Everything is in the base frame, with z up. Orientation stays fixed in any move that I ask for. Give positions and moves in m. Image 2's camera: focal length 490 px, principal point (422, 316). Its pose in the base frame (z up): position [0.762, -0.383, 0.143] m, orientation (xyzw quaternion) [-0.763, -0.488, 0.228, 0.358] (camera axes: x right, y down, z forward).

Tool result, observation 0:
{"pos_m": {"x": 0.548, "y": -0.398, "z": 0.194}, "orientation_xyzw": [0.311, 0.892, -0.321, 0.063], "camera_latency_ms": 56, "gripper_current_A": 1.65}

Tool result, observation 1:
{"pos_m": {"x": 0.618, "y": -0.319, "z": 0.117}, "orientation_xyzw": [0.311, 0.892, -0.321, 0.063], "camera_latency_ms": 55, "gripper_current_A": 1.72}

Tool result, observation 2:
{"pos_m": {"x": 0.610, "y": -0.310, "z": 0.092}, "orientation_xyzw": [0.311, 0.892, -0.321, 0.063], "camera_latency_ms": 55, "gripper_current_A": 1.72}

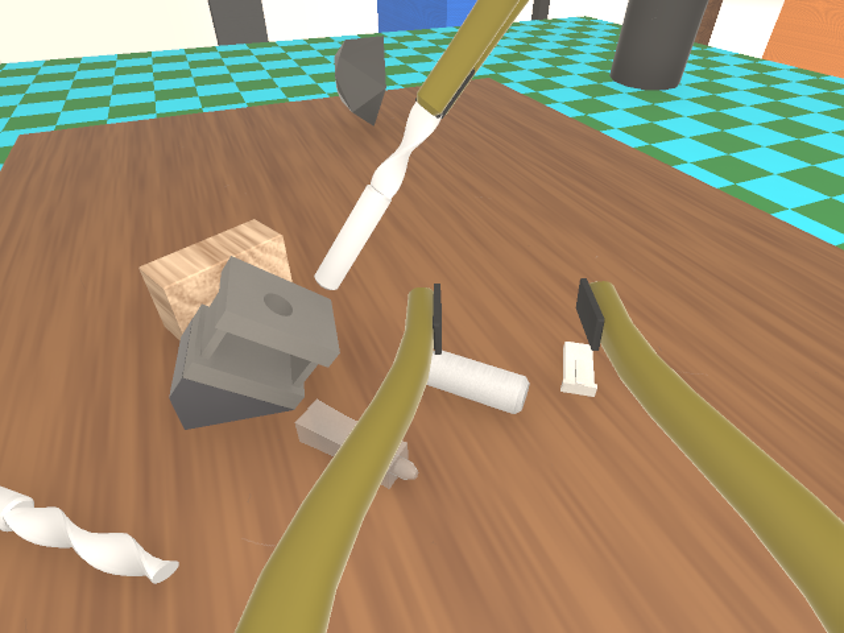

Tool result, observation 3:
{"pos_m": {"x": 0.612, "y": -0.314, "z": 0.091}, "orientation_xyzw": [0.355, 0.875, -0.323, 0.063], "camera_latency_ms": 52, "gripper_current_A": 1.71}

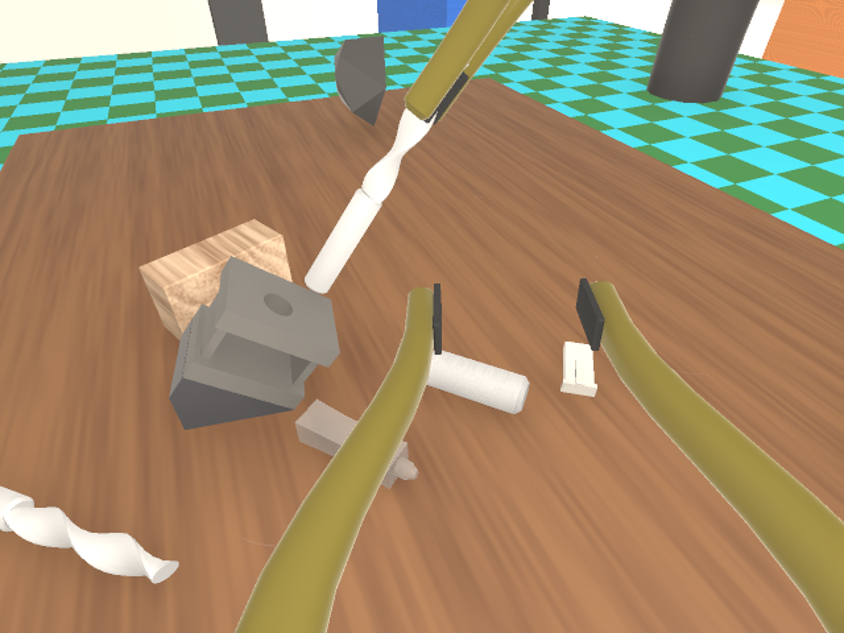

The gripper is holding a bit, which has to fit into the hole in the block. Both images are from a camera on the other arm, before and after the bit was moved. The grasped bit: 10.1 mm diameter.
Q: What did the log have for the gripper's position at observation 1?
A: {"x": 0.618, "y": -0.319, "z": 0.117}
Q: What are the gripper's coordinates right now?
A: {"x": 0.612, "y": -0.314, "z": 0.091}
